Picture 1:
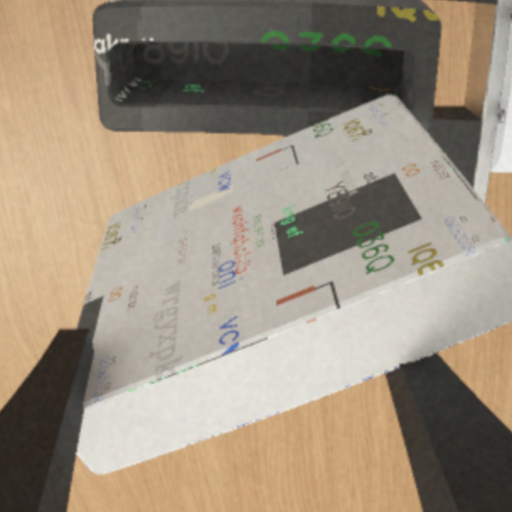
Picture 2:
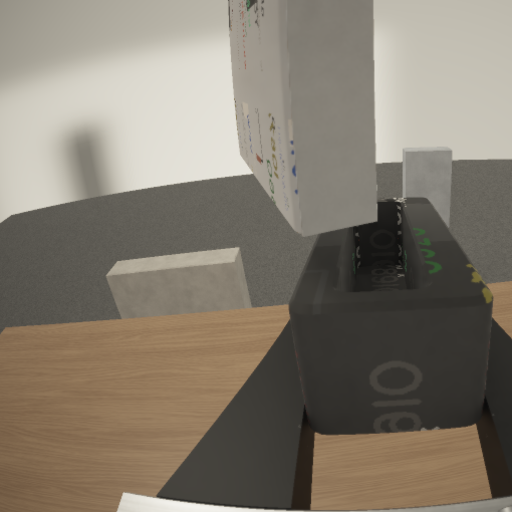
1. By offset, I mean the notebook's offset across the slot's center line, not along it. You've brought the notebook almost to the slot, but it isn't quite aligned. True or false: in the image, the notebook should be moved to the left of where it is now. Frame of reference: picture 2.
False
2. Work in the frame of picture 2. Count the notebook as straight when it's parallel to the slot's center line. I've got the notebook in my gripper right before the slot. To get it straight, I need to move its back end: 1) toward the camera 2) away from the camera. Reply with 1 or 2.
2
